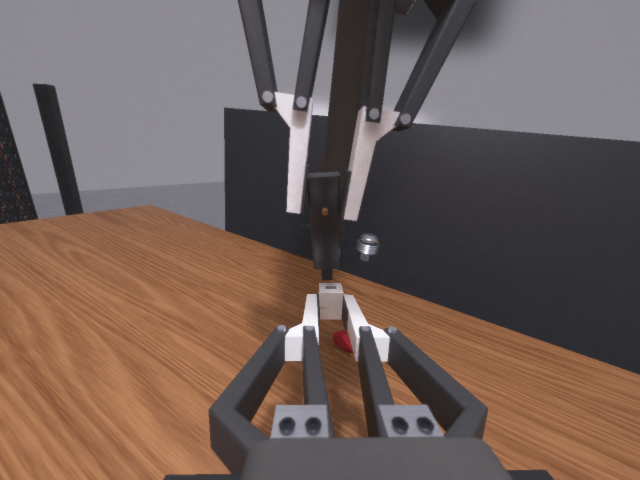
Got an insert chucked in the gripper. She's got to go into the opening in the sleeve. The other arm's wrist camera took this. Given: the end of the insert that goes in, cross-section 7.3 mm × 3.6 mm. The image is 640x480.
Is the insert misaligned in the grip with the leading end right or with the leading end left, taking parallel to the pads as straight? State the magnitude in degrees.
Right, 11°
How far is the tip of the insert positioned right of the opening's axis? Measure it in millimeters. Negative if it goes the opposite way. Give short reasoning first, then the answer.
Leading end at (327, 278), opening at (330, 287)
Gap along the axis ≈ 10.0 mm
Pushed straight in, it lands at (326, 291)
Its miss has a component of 4.2 px left
Scale that way ≈ 1.38 px/mm
Offset = 4.2 / 1.38 = 3.0 mm
So: -3.0
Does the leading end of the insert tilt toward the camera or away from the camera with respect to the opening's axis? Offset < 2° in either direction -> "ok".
Away
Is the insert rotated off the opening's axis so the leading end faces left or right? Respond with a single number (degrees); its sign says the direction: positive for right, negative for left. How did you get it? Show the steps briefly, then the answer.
Leading end at (327, 278)
50 mm back along its center line: (324, 216)
If it were straight, that would be at (330, 208)
The difference has a component of 5.3 px left
At about 1.66 px/mm, that's 5.3 / 1.66 = 3.2 mm
Its tail end leans asin(3.2 / 50) = 4° that way, so its leading end points right
So: +4
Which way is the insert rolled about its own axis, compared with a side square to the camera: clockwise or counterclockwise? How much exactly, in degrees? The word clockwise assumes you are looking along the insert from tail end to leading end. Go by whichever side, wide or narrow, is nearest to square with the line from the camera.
Can't tell exactly from this view: probably between 36° clockwise and 9° counterclockwise. A closer look or another angle would help.
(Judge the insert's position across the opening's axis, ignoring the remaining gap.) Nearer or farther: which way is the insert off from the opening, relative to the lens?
Nearer
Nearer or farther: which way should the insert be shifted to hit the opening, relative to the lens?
Farther
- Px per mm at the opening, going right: 1.4
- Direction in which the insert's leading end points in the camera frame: [0.05, 0.82, 0.57]
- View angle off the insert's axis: 46°
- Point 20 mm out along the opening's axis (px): (332, 262)
